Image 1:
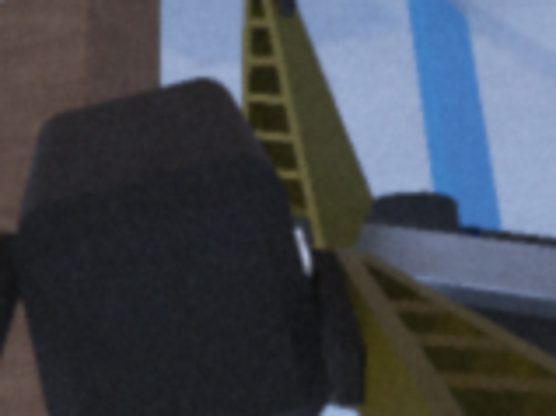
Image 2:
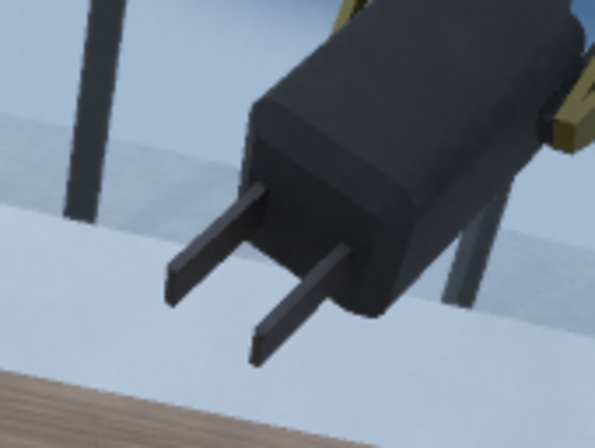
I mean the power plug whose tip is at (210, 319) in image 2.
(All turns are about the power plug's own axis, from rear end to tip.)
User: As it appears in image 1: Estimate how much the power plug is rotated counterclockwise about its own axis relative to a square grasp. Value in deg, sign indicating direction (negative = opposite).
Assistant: 16
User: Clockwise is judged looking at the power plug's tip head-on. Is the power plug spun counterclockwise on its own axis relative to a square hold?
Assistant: no
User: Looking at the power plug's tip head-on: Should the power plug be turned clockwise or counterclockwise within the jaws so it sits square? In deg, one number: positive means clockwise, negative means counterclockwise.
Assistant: -16
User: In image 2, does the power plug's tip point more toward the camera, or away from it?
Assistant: toward
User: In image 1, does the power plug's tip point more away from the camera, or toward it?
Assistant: away
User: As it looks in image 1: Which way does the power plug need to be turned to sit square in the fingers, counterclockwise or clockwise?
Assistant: clockwise
